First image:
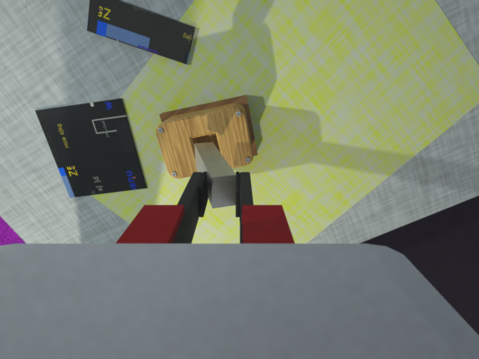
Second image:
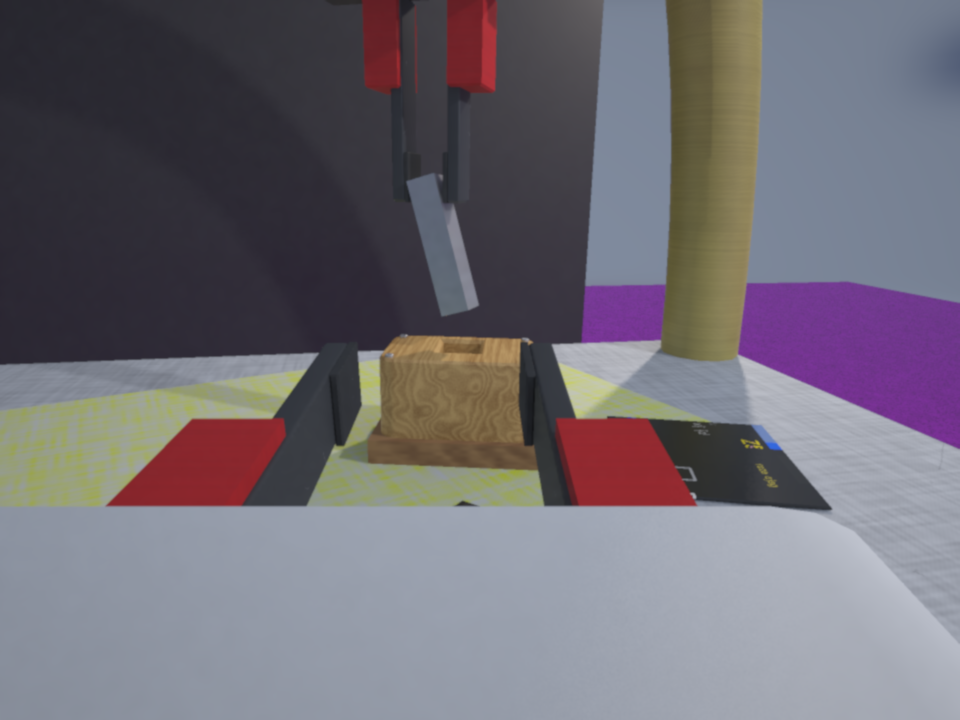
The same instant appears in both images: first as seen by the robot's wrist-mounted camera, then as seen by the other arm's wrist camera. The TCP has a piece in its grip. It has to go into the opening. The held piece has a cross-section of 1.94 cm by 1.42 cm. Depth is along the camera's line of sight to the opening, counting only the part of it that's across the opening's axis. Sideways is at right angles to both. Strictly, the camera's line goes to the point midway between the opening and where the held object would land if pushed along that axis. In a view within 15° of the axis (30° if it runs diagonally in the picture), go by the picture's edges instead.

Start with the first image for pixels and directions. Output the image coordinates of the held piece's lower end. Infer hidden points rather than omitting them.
[204, 154]
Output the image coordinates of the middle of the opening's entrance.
[207, 150]
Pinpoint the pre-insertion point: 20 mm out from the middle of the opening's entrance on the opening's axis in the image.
[204, 157]
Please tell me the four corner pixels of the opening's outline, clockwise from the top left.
[192, 138], [215, 133], [222, 162], [199, 166]
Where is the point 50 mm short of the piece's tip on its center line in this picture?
[217, 180]
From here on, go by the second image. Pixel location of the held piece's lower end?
[460, 310]
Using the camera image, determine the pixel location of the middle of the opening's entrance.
[460, 345]
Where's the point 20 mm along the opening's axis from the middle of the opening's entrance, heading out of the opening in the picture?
[460, 307]
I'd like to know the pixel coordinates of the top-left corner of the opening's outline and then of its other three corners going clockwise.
[443, 339], [481, 340], [478, 352], [437, 351]
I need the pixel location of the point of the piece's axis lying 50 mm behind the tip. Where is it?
[435, 212]
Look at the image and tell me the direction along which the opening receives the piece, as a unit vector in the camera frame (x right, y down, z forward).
[-0.02, 0.96, 0.27]
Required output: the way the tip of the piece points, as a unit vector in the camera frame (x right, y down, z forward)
[0.24, 0.96, 0.14]
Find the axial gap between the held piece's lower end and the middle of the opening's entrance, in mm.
18.8 mm
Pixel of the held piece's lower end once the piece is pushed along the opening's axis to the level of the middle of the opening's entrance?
[460, 346]
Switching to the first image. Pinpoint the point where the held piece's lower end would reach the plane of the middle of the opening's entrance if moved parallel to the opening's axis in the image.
[206, 148]
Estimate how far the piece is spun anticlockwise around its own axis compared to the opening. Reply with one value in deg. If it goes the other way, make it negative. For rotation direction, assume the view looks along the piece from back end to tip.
-12
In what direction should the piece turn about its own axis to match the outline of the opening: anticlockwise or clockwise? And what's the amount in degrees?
Anticlockwise, 12°
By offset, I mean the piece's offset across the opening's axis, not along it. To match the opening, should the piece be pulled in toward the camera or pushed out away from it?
Pushed out
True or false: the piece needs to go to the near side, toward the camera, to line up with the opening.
False
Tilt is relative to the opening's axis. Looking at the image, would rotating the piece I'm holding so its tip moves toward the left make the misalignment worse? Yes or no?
Yes
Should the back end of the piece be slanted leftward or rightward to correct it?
It should be slanted leftward.
